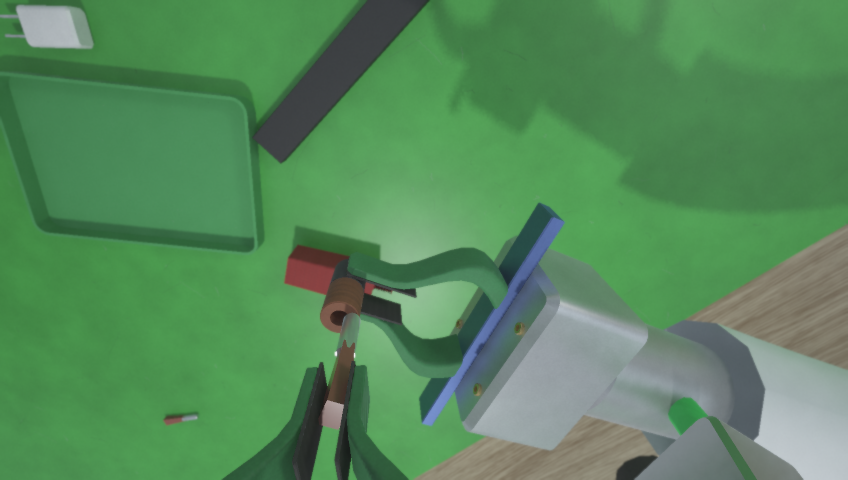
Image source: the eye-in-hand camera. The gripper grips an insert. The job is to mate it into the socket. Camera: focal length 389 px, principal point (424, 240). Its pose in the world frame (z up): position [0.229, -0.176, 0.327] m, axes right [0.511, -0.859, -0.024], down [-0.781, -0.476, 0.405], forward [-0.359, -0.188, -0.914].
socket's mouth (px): (339, 318)
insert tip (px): (352, 318)
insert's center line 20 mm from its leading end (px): (344, 359)
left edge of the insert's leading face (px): (345, 316)
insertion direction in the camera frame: [-0.04, -0.43, 0.90]
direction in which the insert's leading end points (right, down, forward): [-0.04, -0.43, 0.90]
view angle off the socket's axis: 37.8°
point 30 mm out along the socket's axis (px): (322, 384)
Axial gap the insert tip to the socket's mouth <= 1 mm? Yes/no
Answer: yes
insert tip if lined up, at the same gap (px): (339, 318)
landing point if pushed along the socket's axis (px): (352, 317)
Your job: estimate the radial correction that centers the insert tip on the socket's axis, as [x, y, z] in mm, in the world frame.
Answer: [-2.3, 3.9, 0.3]
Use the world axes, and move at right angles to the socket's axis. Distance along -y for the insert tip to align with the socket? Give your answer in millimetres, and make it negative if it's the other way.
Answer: -4
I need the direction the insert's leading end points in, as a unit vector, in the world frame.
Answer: [-0.01, 0.07, -1.00]
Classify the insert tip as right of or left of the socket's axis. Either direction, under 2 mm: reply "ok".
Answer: right
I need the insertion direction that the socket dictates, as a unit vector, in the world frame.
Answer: [-0.01, 0.07, -1.00]
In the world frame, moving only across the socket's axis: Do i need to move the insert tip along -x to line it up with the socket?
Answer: yes
